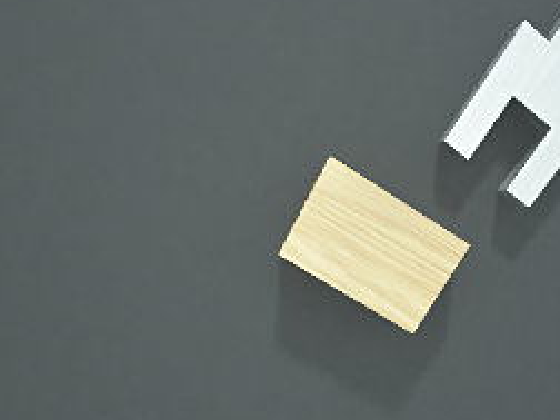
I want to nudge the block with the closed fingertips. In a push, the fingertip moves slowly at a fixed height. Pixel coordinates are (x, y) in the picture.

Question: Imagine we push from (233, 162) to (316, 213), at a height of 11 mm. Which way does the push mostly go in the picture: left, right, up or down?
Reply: right

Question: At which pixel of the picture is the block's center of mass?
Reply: (370, 248)

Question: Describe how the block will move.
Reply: It slides along with almost no turn.
